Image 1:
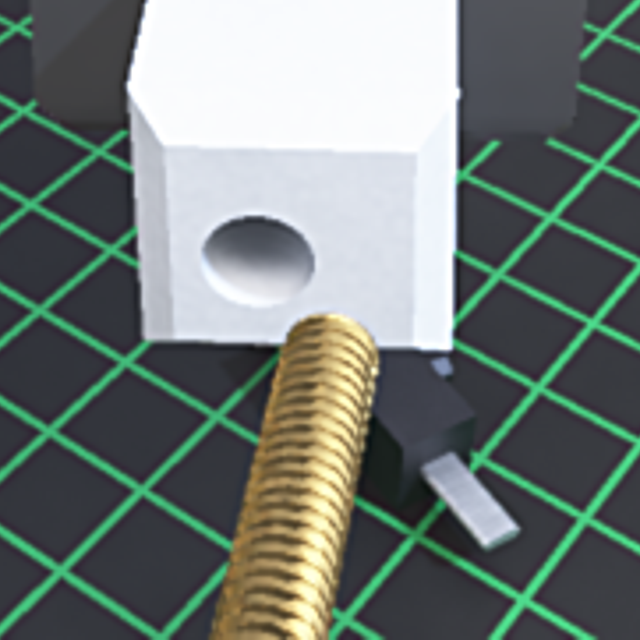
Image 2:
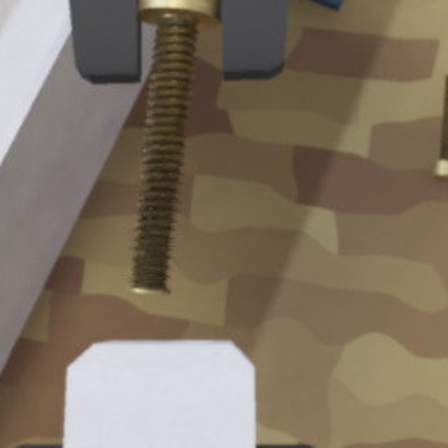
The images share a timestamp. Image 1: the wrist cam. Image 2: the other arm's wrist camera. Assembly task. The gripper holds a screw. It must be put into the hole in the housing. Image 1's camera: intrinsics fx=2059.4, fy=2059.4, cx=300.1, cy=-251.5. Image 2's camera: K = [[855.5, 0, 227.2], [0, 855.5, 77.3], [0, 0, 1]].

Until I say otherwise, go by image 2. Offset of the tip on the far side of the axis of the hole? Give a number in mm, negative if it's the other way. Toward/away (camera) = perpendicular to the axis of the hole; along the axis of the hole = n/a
2
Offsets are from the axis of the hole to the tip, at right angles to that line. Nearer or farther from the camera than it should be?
farther
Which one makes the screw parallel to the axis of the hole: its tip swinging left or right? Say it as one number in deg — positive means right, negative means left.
5
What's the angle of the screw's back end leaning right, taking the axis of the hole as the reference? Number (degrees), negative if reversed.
5
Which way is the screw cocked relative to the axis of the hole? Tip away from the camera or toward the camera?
away
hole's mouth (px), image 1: (257, 261)
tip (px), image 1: (331, 349)
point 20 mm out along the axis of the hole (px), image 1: (221, 566)
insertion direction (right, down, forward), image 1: [0.06, -0.45, 0.89]
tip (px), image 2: (148, 293)
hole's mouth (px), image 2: (186, 342)
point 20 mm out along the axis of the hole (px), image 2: (188, 148)
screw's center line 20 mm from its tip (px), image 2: (168, 105)
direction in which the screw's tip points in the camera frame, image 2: [-0.09, 0.97, -0.21]
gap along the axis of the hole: 5 mm
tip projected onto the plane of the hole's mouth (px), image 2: (147, 341)
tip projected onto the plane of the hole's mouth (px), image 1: (335, 283)
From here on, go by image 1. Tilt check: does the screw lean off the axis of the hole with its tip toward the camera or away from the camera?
away
